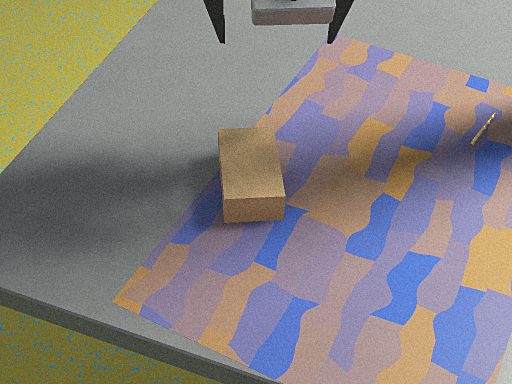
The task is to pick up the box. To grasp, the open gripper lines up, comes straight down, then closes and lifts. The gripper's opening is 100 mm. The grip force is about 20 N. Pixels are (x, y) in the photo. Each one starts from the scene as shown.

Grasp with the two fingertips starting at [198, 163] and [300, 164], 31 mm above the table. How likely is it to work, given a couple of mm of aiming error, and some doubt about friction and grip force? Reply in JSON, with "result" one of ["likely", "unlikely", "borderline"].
{"result": "borderline"}

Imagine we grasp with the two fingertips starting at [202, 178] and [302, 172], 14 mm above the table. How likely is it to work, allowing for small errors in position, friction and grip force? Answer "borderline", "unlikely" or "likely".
likely

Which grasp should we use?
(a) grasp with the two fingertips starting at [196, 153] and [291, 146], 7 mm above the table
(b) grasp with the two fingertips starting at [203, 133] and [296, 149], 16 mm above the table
(a)
